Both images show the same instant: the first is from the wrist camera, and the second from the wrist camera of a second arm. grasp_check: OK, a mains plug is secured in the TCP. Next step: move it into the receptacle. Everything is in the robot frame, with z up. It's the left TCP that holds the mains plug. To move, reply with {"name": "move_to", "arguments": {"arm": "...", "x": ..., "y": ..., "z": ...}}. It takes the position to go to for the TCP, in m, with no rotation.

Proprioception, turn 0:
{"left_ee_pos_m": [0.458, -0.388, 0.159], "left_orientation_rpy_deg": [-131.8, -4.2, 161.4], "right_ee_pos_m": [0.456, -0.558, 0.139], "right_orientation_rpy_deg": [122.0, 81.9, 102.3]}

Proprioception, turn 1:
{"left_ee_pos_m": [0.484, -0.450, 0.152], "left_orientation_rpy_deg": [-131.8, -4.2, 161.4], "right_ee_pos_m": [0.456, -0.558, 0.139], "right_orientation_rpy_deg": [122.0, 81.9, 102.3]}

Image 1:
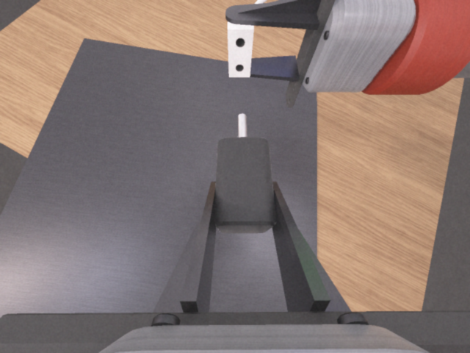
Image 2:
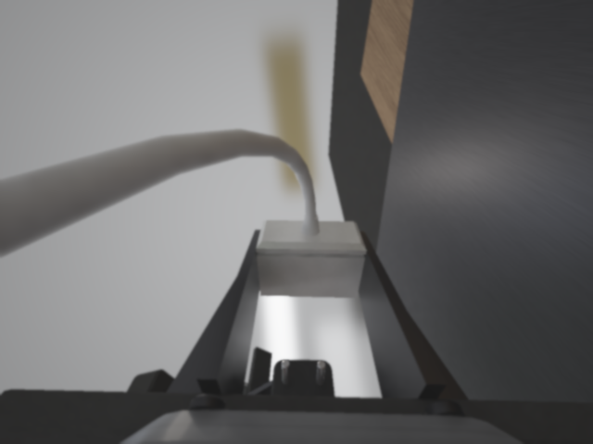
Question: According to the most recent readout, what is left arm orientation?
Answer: [-131.8, -4.2, 161.4]
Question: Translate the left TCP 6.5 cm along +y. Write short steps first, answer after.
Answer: Now at [0.484, -0.450, 0.152]
Move by [0.000, 0.065, 0.000]
x: 0.484 + 0.000 = 0.484
y: -0.450 + 0.065 = -0.385
z: 0.152 + 0.000 = 0.152
Answer: {"name": "move_to", "arguments": {"arm": "left", "x": 0.484, "y": -0.385, "z": 0.152}}
